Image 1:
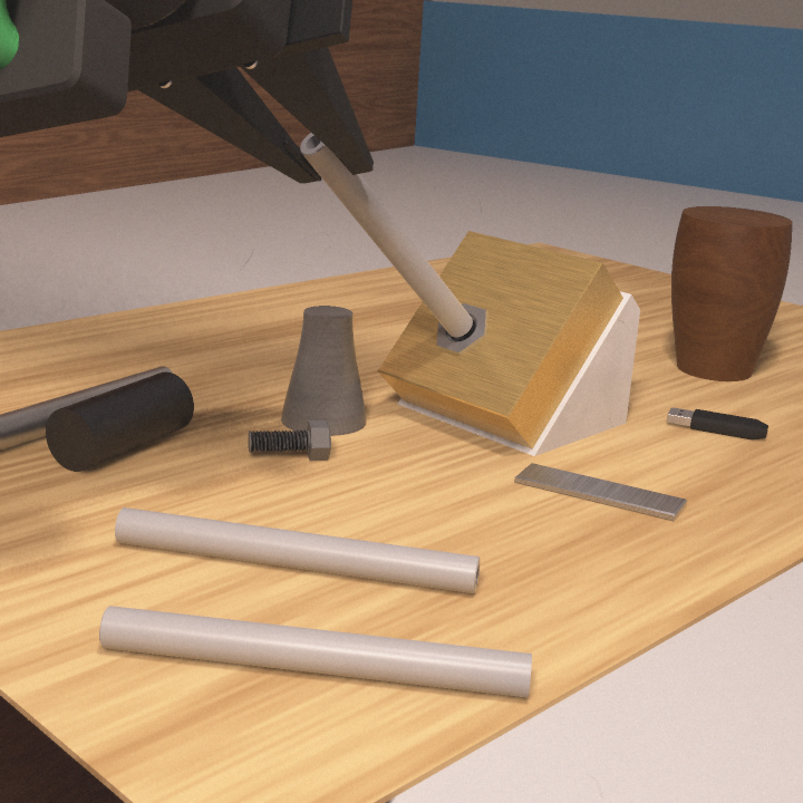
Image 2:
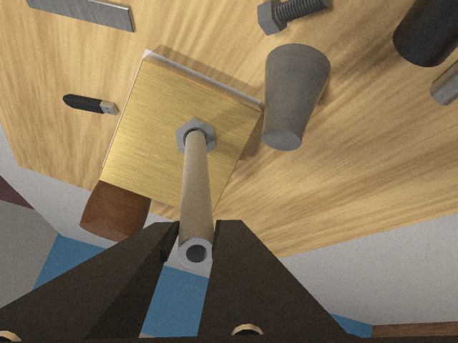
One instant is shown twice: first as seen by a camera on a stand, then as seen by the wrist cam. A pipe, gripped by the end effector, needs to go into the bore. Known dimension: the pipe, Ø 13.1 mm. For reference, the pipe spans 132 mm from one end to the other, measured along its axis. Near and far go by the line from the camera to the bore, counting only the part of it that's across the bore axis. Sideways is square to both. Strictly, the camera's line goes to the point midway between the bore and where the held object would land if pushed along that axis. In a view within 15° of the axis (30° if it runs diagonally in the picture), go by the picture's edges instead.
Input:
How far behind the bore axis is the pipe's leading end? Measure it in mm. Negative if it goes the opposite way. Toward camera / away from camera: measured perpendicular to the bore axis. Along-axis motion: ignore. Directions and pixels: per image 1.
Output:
0.2
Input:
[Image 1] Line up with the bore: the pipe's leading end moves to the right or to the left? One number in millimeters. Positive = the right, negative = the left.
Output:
-0.2
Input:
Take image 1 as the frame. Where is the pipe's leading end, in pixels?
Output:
[460, 325]
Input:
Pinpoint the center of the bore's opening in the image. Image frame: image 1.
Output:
[461, 327]
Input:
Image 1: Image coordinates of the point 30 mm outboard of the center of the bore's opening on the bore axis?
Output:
[432, 291]
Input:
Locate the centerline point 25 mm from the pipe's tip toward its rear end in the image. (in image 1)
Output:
[436, 295]
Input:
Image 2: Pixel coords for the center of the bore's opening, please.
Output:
[195, 139]
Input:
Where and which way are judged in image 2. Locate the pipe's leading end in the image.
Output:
[195, 140]
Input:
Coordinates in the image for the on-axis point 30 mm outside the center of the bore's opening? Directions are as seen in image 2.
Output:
[195, 154]
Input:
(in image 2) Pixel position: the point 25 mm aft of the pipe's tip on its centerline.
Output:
[195, 152]
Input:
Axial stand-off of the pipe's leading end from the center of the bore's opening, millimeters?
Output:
1.2 mm
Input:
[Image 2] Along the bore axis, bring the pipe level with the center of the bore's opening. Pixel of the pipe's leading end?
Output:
[195, 139]
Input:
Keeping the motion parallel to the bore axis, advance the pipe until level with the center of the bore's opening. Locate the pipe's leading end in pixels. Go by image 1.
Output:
[461, 327]
